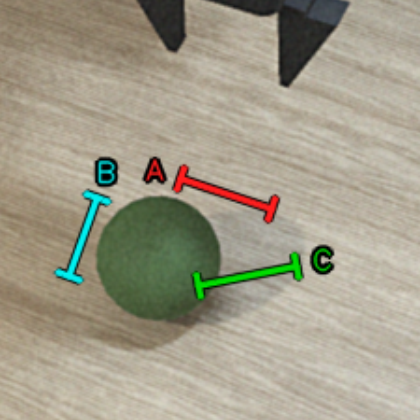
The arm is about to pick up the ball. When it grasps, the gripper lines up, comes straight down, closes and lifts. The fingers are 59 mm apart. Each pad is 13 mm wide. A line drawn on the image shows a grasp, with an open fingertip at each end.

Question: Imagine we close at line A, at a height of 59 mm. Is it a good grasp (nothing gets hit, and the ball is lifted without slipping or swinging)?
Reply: No
